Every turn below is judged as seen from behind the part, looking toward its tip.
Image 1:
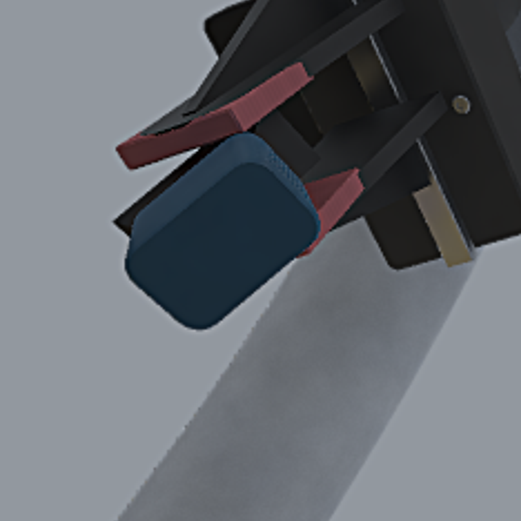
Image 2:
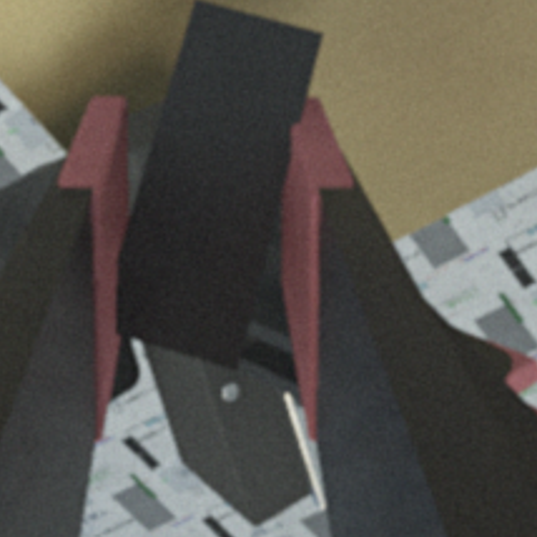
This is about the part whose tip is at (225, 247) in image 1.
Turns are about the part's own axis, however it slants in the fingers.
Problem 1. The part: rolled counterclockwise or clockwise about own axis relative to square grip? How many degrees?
Clockwise, 16 degrees
